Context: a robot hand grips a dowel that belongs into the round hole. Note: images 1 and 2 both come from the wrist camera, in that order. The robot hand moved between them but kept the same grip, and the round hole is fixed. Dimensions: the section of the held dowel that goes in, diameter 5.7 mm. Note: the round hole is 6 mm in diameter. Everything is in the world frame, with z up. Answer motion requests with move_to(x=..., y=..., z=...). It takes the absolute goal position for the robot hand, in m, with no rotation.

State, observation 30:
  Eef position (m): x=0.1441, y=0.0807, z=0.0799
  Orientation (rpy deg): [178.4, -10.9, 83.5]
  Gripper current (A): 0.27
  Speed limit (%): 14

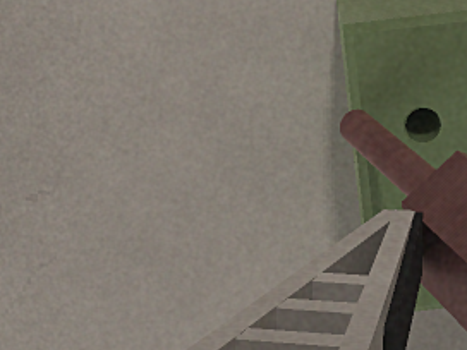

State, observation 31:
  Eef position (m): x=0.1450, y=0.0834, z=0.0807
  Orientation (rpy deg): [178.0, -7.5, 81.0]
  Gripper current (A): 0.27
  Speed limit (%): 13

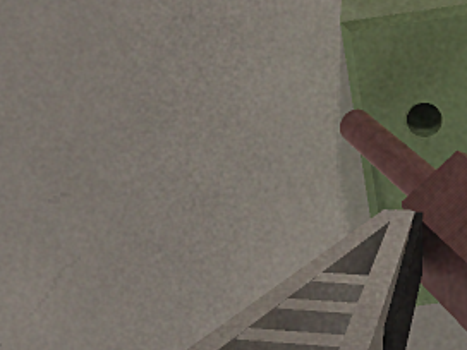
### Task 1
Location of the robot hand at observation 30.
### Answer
x=0.1441, y=0.0807, z=0.0799
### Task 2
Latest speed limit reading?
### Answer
13%
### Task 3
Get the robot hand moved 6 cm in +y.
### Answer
move_to(x=0.1450, y=0.1434, z=0.0807)
